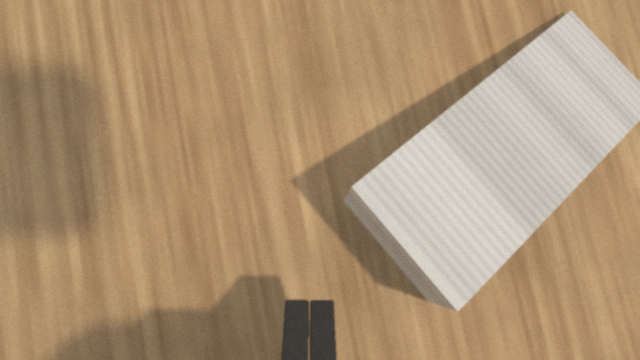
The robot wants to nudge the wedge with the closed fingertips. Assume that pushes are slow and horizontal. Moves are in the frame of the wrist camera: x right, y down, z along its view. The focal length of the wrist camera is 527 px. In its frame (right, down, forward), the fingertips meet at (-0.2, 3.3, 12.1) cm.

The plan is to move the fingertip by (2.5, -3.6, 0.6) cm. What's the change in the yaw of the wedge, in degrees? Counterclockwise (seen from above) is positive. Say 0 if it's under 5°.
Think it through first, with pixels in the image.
The push goes from (309, 321) to (414, 166).
In the image, it goes mostly up.
The center of mass is at (481, 172). Projected to the push's height, it's at (496, 164).
The push's line passes left of the center of mass.
Pushing up, left of the center of mass, turns it clockwise.
Answer: -15

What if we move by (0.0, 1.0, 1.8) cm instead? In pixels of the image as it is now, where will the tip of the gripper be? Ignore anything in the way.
(310, 339)

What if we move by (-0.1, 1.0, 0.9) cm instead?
(305, 351)
